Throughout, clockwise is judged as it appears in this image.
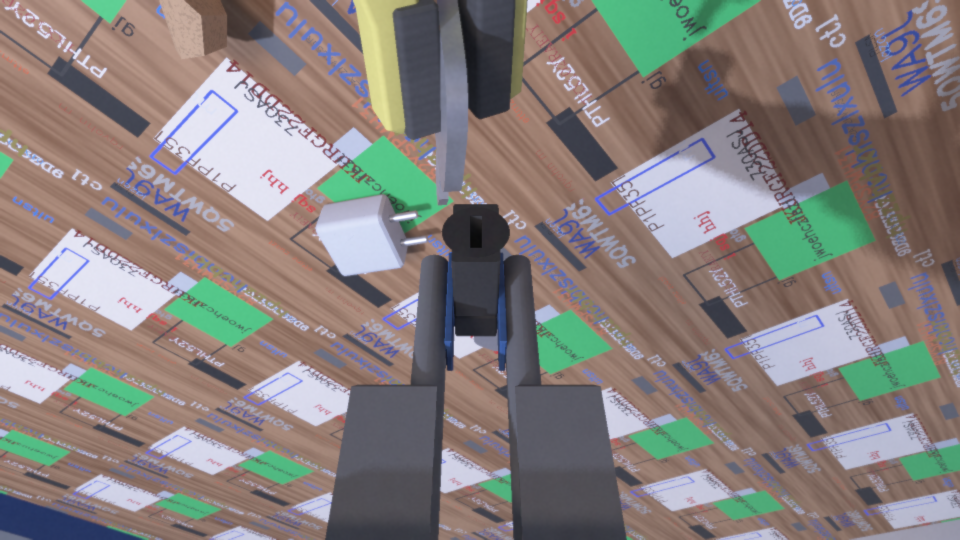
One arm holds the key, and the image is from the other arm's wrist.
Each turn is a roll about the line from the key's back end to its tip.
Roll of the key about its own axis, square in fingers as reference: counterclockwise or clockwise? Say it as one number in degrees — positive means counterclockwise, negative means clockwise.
-19
